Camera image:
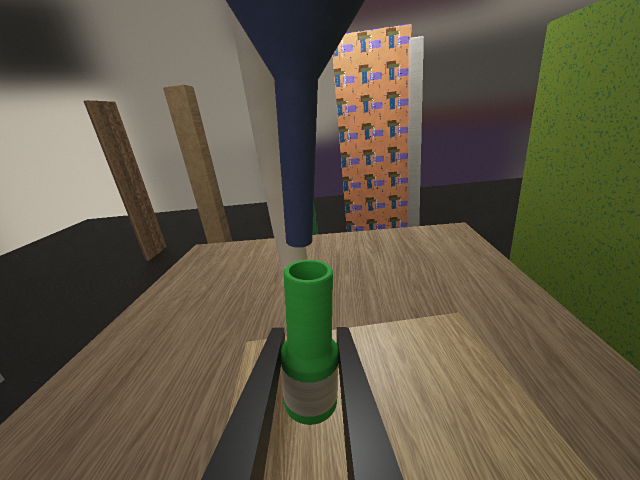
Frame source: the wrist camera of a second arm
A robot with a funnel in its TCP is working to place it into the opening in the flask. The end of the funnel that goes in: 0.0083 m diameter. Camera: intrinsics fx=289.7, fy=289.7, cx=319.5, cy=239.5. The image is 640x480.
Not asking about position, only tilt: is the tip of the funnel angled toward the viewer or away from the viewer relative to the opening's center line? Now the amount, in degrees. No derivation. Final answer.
7 degrees away
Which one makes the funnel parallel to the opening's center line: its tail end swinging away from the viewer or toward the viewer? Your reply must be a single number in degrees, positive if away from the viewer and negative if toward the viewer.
7
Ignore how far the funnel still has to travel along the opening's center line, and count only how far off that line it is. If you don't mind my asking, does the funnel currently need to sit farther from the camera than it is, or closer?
farther
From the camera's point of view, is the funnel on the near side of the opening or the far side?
The near side.
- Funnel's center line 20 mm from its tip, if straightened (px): (296, 158)
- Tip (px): (299, 240)
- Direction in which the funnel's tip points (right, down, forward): [-0.02, 0.87, 0.50]
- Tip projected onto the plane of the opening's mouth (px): (300, 277)
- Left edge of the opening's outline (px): (288, 270)
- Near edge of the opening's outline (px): (308, 280)
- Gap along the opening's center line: 11 mm
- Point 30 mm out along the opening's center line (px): (306, 159)
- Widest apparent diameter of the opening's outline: 39 px
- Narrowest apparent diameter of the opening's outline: 19 px
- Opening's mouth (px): (308, 270)
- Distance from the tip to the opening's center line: 4 mm
